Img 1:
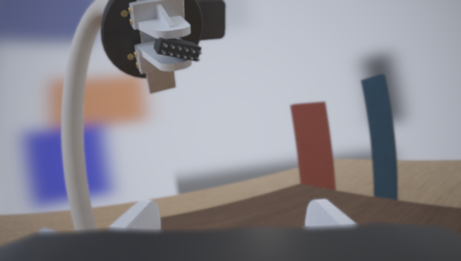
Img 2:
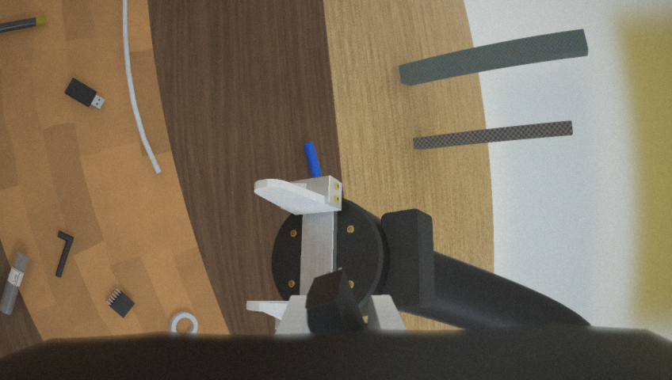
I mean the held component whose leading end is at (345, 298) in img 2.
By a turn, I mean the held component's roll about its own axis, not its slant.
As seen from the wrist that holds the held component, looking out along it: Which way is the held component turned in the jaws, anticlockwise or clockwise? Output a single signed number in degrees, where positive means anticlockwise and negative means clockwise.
21
